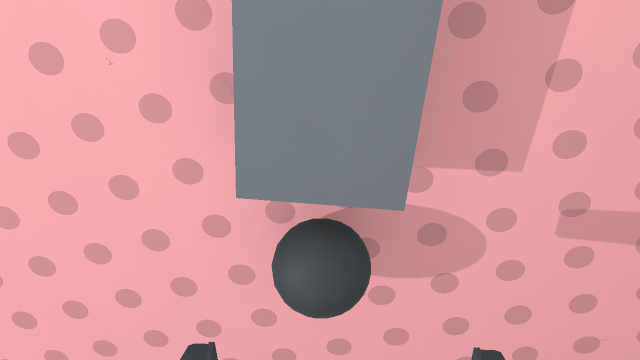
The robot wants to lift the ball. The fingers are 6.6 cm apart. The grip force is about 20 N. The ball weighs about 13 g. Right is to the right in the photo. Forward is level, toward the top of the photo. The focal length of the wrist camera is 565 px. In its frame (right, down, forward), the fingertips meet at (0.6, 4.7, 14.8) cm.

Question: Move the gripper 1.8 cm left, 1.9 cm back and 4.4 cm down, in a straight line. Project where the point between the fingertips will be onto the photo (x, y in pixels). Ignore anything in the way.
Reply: (290, 290)

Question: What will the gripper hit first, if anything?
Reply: Nothing
